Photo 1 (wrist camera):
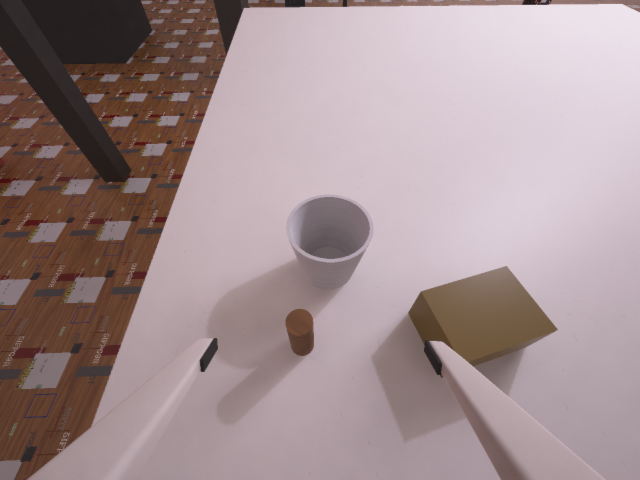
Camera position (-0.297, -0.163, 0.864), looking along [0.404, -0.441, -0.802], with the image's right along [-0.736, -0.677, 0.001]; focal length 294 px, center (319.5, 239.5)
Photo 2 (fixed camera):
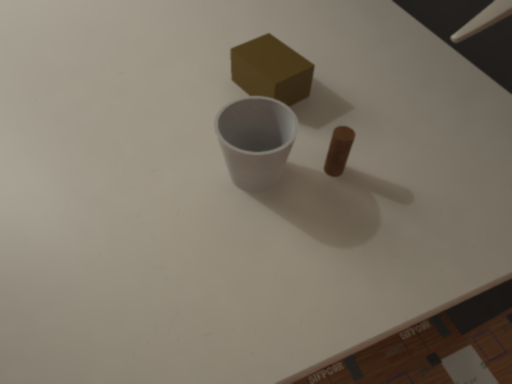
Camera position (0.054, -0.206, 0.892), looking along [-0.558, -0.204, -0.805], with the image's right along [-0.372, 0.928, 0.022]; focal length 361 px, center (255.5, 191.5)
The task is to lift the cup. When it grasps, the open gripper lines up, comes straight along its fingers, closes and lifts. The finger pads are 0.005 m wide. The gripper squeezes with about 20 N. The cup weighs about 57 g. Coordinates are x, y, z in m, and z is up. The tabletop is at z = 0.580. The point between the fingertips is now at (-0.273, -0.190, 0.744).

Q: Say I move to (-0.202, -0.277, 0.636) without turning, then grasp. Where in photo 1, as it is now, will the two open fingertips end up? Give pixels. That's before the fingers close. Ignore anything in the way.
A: (282, 258) and (372, 259)

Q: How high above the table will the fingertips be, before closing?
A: 0.056 m

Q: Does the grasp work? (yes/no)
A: no

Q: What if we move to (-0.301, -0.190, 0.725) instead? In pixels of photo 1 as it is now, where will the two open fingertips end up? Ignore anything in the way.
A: (270, 403) and (471, 406)

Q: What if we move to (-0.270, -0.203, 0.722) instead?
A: (249, 334) and (420, 336)

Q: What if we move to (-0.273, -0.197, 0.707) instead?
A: (249, 355) and (411, 357)

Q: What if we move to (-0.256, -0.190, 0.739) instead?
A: (198, 320) and (388, 323)
